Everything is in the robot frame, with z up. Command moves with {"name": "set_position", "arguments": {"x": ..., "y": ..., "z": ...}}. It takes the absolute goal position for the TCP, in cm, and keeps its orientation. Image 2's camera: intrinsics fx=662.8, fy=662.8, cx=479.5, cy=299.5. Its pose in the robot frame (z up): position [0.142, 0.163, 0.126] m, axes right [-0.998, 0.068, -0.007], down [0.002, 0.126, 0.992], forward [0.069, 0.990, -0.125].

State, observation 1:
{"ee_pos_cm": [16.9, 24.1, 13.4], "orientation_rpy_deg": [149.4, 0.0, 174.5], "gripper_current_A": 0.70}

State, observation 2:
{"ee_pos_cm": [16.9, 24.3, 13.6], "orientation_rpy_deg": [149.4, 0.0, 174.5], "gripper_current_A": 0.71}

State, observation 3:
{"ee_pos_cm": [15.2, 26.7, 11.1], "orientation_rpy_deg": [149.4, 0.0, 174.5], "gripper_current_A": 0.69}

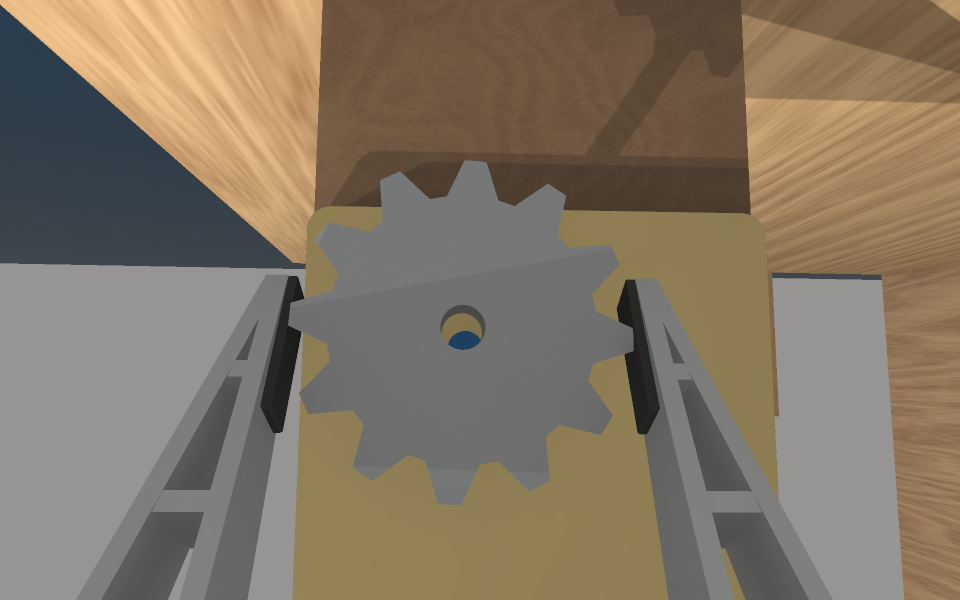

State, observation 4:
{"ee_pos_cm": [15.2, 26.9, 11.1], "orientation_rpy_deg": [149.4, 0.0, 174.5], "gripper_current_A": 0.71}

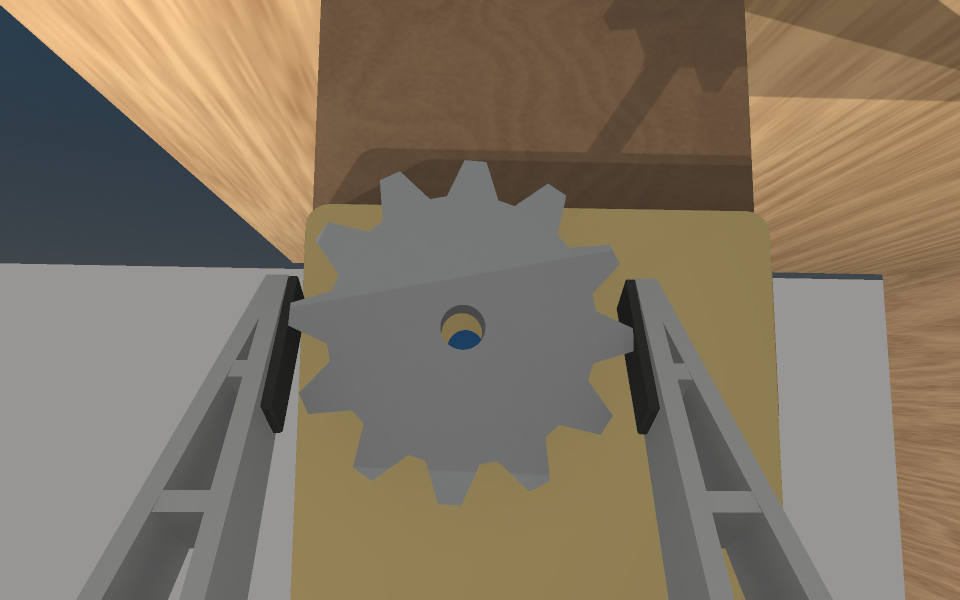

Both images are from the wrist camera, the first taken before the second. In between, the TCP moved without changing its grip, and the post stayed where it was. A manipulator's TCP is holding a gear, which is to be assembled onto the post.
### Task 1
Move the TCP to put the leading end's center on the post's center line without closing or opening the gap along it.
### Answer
{"name": "set_position", "arguments": {"x": 15.1, "y": 26.9, "z": 11.3}}
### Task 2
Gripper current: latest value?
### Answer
0.71 A
